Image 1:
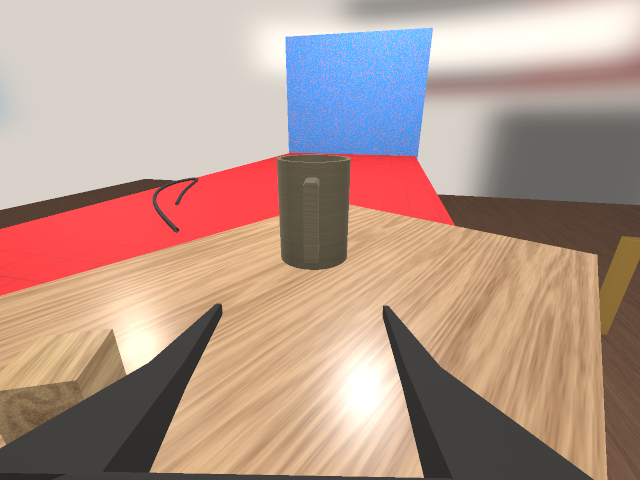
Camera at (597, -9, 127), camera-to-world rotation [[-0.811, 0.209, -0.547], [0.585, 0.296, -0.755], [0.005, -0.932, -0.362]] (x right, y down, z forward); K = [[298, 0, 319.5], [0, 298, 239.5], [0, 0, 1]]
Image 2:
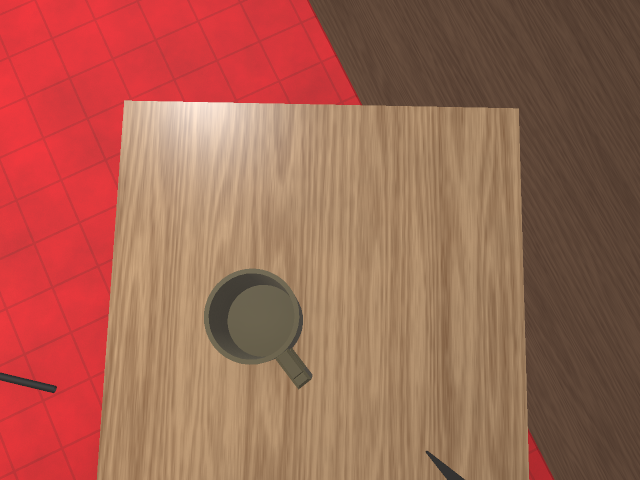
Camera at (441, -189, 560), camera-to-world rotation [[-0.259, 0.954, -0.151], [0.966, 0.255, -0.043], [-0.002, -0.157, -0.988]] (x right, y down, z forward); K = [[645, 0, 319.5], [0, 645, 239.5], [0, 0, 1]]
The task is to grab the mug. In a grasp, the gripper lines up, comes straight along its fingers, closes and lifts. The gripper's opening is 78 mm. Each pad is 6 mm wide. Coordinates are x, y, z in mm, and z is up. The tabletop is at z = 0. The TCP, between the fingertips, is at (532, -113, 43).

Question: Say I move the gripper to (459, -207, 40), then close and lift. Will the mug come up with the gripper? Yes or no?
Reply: Yes
